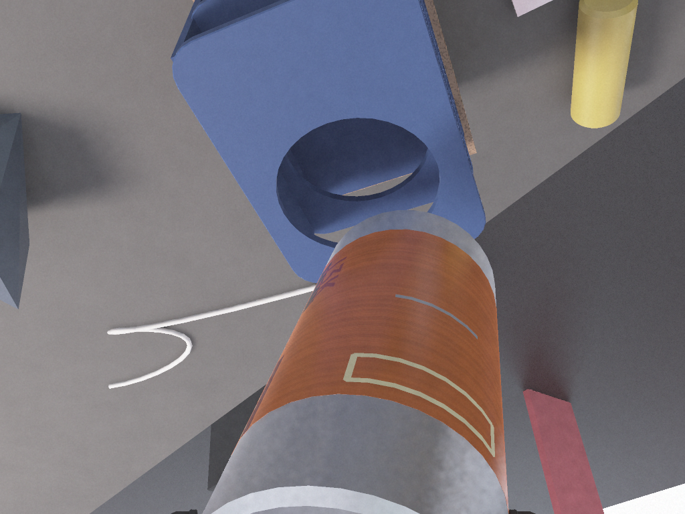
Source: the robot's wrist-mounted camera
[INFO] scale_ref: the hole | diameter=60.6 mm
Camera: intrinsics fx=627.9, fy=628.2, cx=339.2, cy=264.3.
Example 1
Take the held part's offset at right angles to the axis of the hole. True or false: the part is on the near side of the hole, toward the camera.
False
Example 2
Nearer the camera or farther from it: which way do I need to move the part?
Nearer the camera.
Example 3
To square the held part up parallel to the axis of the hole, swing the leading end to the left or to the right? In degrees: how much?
left, 9.2°
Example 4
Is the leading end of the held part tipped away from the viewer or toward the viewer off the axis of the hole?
away
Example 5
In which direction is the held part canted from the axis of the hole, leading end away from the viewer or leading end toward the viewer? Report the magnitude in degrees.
away, 19.5°
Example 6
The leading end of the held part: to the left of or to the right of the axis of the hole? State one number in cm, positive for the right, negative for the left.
1.53
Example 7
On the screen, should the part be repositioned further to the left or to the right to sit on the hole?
It should be repositioned further to the left.
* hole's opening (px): x=358, y=190
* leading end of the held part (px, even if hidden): x=408, y=286
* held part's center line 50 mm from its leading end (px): x=391, y=371
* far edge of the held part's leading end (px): x=408, y=352
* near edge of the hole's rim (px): x=350, y=118
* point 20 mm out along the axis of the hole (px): x=359, y=225
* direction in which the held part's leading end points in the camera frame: [0.19, -0.42, 0.89]
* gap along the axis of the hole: 3.78 cm
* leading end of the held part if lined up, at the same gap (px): x=360, y=260
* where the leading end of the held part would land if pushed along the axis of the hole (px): x=400, y=215
